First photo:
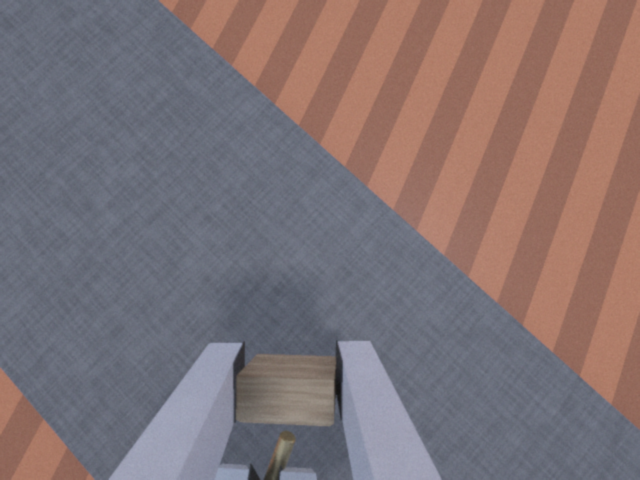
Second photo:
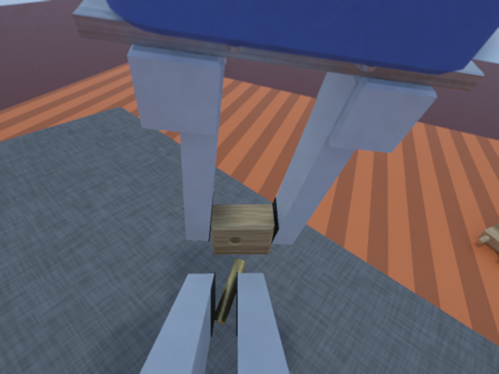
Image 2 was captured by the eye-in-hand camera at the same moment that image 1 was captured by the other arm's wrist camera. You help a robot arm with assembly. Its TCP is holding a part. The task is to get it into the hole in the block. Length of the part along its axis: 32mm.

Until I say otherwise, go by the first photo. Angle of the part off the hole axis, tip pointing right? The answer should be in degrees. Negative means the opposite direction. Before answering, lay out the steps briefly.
Tip at (288, 435)
10 mm back along its center line: (279, 459)
If it were straight, that would be at (287, 463)
The difference has a component of 8.1 px left
At about 2.64 px/mm, that's 8.1 / 2.64 = 3.1 mm
Its back end leans asin(3.1 / 10) = 18° that way, so its tip points right
Answer: 18
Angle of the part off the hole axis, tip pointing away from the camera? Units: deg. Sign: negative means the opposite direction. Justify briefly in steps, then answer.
Tip at (288, 435)
10 mm back along its center line: (279, 459)
If it were straight, that would be at (287, 463)
The difference has a component of 2.5 px farther from the camera
At about 1.5 px/mm, that's 2.5 / 1.5 = 1.7 mm
Its back end leans asin(1.7 / 10) = 10° that way, so its tip points closer to the camera
Answer: -10
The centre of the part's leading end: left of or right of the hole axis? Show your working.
Tip at (288, 435), hole at (279, 409)
Gap along the axis ≈ 10.6 mm
Pushed straight in, it lands at (288, 407)
Its miss has a component of 9.0 px right
Scale that way ≈ 2.65 px/mm
Offset = 9.0 / 2.65 = 3.4 mm
Answer: right
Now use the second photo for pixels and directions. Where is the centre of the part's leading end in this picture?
(240, 260)
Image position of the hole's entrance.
(235, 241)
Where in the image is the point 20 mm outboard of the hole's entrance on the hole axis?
(235, 275)
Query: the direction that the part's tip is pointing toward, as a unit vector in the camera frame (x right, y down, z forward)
[0.31, -0.75, 0.59]
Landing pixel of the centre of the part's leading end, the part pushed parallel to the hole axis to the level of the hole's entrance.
(240, 243)
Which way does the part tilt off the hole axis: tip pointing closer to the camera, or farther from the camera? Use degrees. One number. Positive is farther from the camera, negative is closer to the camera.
-7
